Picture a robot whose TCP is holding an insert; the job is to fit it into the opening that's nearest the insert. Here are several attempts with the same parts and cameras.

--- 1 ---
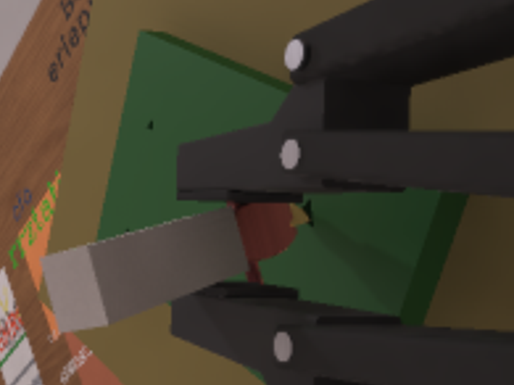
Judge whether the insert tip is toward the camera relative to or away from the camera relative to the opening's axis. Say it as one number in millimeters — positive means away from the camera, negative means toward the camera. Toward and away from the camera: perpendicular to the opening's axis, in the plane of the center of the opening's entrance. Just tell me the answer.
+0.1

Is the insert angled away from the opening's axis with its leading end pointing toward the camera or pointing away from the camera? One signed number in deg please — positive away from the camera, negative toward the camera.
+16
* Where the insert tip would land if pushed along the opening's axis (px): (304, 214)
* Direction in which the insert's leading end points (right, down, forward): [0.69, -0.16, 0.71]

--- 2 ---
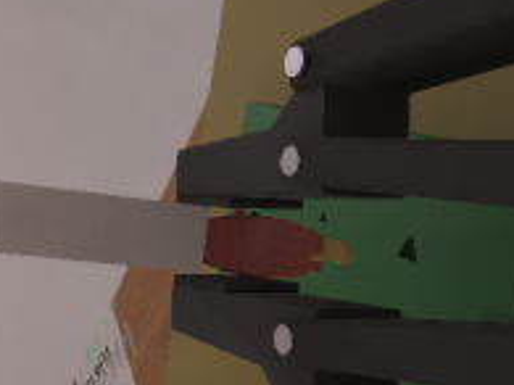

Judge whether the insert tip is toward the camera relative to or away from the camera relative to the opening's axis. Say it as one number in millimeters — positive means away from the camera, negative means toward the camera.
+1.8

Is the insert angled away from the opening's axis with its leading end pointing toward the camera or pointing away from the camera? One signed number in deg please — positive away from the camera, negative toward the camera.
-5
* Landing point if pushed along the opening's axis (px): (401, 259)
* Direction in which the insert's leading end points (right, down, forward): [0.97, 0.11, 0.22]
